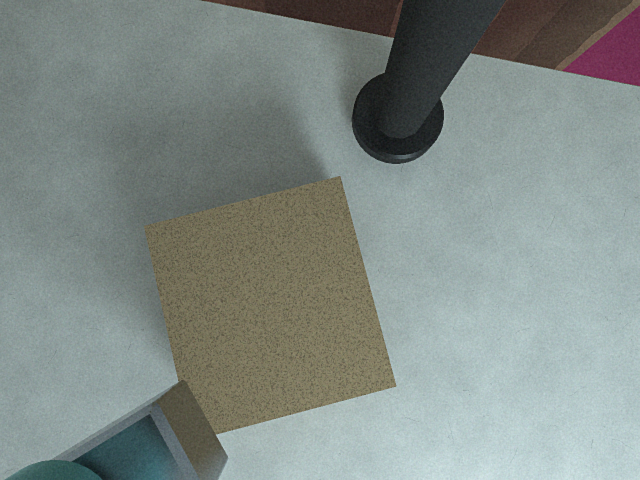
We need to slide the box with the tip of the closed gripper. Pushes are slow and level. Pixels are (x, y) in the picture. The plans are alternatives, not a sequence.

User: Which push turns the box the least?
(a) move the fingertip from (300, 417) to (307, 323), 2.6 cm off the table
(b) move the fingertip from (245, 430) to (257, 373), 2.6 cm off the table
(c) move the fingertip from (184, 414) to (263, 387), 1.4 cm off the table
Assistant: (b)

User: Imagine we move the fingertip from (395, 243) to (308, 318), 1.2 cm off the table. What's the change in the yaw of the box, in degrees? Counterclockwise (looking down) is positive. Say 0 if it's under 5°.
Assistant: -19

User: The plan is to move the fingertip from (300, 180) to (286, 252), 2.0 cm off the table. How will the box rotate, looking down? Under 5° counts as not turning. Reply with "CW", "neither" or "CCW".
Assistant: neither
